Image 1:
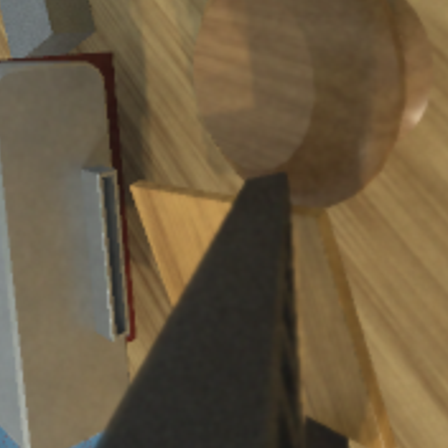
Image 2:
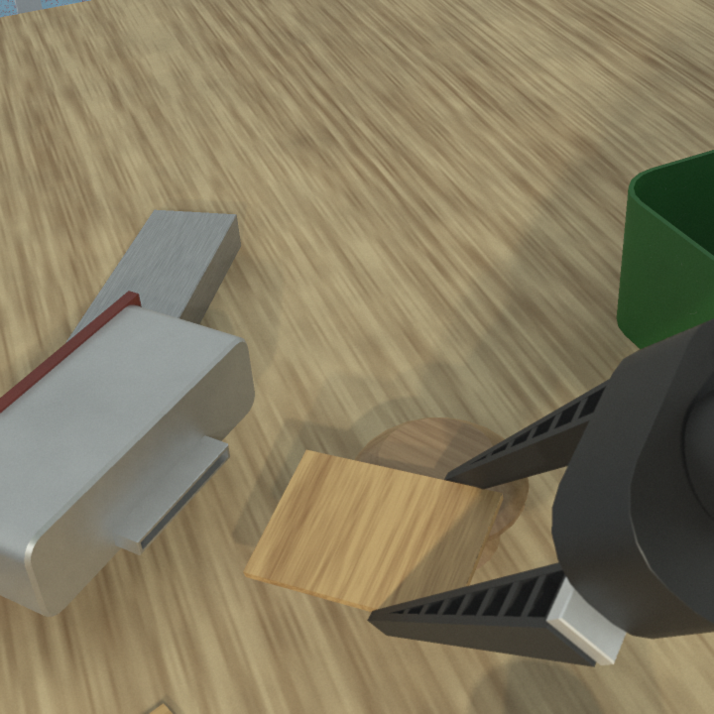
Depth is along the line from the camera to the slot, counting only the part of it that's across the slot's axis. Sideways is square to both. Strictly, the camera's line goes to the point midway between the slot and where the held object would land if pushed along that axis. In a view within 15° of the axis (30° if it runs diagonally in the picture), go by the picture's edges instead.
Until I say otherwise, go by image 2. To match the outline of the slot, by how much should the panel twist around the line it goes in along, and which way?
Clockwise, 13.2°.
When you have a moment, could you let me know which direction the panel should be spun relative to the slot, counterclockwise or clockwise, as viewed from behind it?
Clockwise
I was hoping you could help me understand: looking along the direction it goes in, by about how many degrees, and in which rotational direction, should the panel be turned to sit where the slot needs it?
13.2° clockwise
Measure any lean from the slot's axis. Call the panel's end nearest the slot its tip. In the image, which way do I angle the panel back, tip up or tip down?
Tip up
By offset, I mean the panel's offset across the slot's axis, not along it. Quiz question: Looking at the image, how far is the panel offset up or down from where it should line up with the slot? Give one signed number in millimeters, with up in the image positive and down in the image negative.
+7.5 mm
